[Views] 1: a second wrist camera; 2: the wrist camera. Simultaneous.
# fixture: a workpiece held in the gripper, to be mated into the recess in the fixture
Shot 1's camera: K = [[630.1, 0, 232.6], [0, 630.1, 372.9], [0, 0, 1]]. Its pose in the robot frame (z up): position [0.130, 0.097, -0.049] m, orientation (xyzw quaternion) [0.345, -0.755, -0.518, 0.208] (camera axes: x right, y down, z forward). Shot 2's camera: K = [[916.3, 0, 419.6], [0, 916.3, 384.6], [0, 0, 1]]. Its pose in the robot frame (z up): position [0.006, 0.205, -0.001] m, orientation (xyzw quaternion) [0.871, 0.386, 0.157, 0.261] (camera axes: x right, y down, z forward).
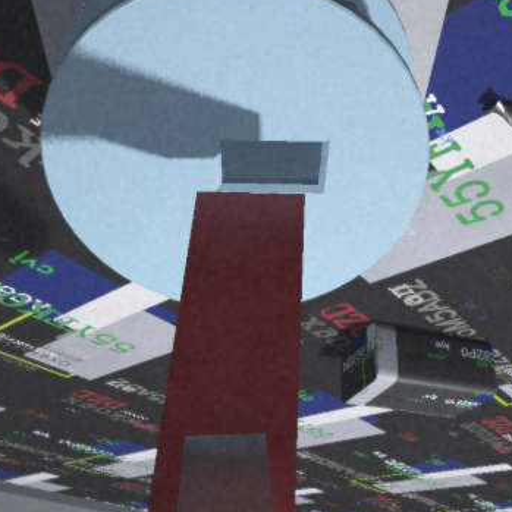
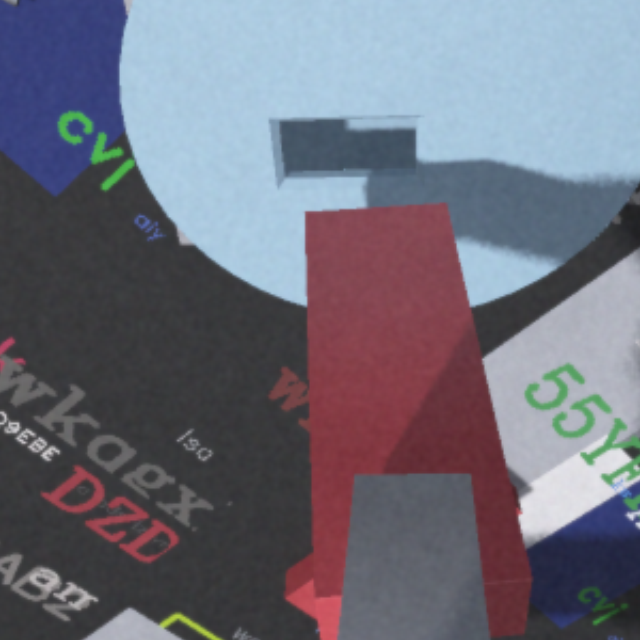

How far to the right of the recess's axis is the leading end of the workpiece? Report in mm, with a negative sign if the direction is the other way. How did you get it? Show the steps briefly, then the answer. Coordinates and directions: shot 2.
Leading end at (377, 235), recess at (349, 153)
Gap along the axis ≈ 17.6 mm
Pushed straight in, it lands at (372, 165)
Its miss has a component of 22.5 px right
Scale that way ≈ 6.19 px/mm
Offset = 22.5 / 6.19 = 3.6 mm
=> 3.6
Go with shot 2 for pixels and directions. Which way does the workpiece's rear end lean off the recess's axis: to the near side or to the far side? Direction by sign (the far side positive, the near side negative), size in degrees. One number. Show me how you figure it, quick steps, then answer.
If it were straight, the workpiece would be seen about 40° from end-on
It's seen about 35° from end-on
Its rear end leans 40 - 35 = 5° to the near side, so its leading end points to the far side
=> -5
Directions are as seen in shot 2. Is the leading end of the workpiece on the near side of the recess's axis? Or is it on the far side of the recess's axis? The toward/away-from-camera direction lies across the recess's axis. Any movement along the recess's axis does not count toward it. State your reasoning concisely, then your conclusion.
Shot 2: leading end at (377, 235), recess at (349, 153)
Shot 1: leading end at (251, 211), recess at (270, 166)
Let g be the gap along the axis, d the offset away from shot 2's camera, and s the offset to the right in shot 2
s ≈ 3.6 mm
In shot 2 it looks 11.9 mm out along the axis: 0.57 g + 0.82 d - 0.02 s = 11.9
In shot 1 it looks 8.4 mm out along the axis: 0.58 g - 0.81 d = 8.4
Solving: g = 17.7 mm, d = 2.3 mm
=> far side
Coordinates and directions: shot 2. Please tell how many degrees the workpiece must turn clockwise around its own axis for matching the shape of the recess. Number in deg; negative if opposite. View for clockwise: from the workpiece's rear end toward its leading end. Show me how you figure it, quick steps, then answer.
Across its leading end, its midline runs from (307, 239) to (446, 230)
Matched to the recess, that would run from (307, 238) to (446, 231)
So it's rolled about 1° counterclockwise
=> 1
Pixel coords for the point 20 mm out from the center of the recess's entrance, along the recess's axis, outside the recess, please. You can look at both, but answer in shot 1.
(269, 228)
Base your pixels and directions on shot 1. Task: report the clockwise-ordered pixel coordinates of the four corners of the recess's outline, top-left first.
(219, 143), (323, 145), (318, 188), (221, 186)
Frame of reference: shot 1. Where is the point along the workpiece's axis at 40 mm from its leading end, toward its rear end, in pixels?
(235, 384)
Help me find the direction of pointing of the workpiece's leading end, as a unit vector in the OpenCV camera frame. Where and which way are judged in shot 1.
[0.08, -0.86, 0.51]
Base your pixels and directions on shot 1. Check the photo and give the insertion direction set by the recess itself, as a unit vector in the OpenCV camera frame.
[0.05, -0.81, 0.59]
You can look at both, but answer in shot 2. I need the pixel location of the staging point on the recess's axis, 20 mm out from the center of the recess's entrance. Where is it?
(352, 234)
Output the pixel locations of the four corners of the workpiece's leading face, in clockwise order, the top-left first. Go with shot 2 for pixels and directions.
(304, 211), (446, 202), (445, 257), (310, 266)
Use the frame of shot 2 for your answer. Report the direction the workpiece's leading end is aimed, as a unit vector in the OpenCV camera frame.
[-0.10, -0.69, 0.72]
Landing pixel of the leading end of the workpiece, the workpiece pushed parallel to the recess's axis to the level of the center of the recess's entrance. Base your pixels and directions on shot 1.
(253, 157)
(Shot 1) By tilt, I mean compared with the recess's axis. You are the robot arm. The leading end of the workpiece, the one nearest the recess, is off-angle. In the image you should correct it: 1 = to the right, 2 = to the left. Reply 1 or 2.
2
